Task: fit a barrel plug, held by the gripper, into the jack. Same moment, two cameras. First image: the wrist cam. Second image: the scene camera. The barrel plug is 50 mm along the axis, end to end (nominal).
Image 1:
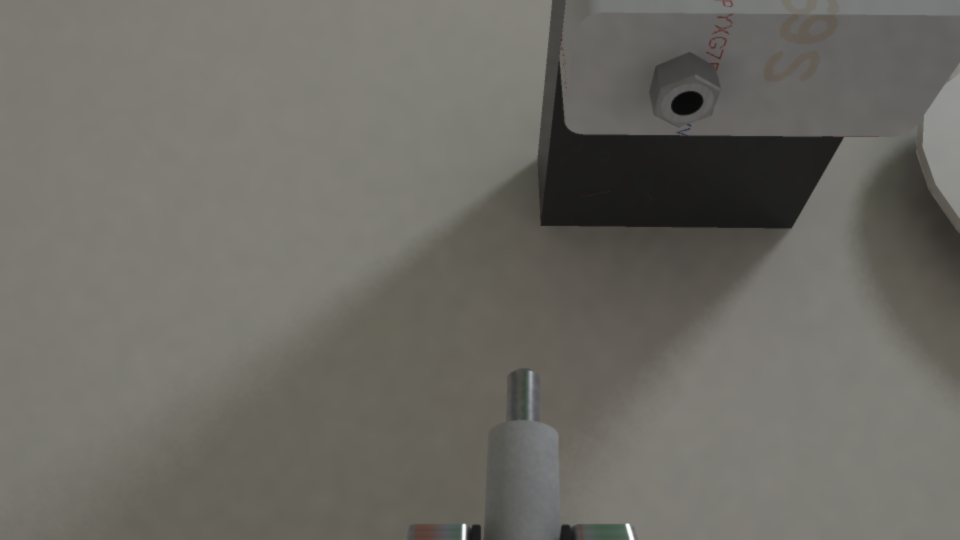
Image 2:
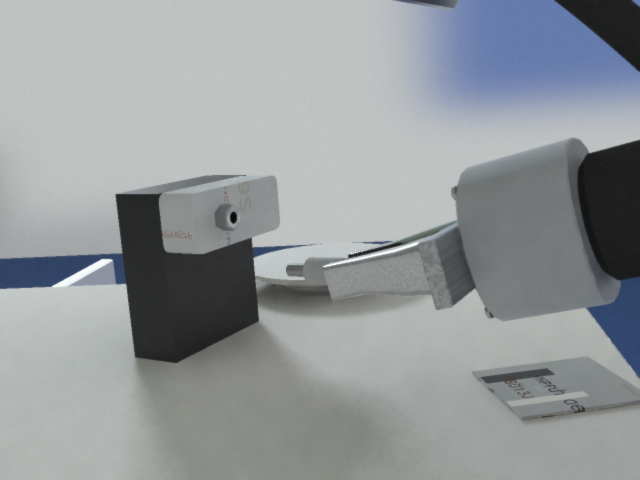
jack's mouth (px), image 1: [687, 103]
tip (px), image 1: [523, 373]
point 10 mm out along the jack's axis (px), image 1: [695, 140]
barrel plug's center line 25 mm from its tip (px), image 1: [522, 526]
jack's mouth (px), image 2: [233, 217]
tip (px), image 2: [288, 269]
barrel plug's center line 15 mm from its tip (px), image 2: [318, 270]
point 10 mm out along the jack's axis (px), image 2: [250, 217]
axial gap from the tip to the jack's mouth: 49 mm
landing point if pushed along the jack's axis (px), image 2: [196, 264]
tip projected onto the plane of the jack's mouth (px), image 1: [518, 162]
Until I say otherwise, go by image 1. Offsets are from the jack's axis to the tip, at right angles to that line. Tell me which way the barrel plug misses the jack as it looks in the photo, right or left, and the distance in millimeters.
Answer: Left, 34 millimeters
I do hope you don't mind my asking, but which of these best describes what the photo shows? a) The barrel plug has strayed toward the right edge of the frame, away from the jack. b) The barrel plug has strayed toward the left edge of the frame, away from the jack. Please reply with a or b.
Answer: b
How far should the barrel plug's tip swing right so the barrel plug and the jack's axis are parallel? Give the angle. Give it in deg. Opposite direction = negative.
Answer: -1
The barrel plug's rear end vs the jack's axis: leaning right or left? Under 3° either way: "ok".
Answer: ok
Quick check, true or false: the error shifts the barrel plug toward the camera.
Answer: False
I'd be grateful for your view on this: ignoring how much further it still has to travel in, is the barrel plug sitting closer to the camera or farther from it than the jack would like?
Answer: farther
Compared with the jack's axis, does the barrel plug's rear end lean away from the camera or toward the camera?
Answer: toward
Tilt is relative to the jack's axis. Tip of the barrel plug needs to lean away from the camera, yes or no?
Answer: No
